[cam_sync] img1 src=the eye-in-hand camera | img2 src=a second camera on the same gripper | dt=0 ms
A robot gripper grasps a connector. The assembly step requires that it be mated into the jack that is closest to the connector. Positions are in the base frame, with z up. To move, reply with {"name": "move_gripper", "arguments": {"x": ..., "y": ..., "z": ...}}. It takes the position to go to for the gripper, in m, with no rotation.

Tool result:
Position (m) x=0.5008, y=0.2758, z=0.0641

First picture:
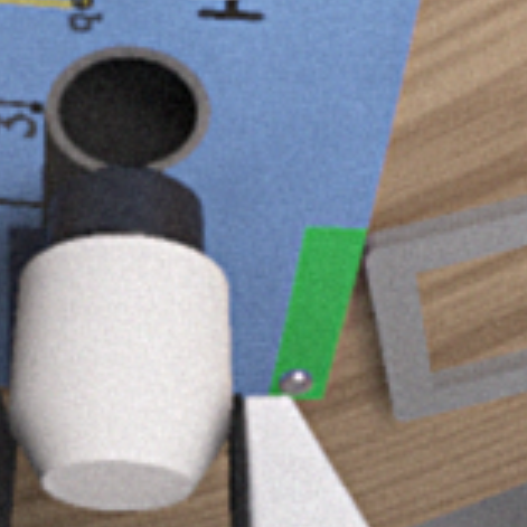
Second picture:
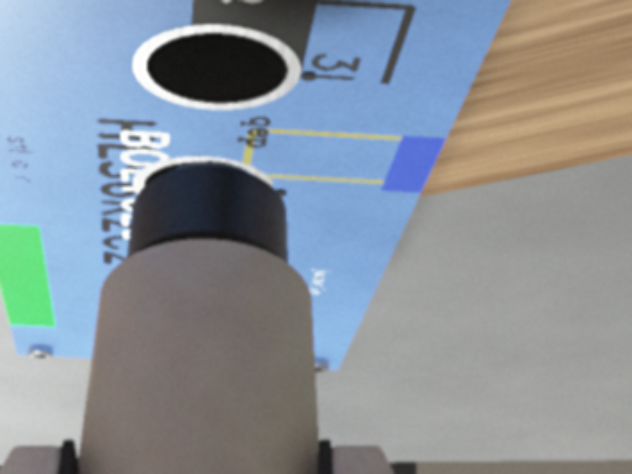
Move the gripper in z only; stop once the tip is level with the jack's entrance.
{"name": "move_gripper", "arguments": {"x": 0.5008, "y": 0.2758, "z": 0.0471}}
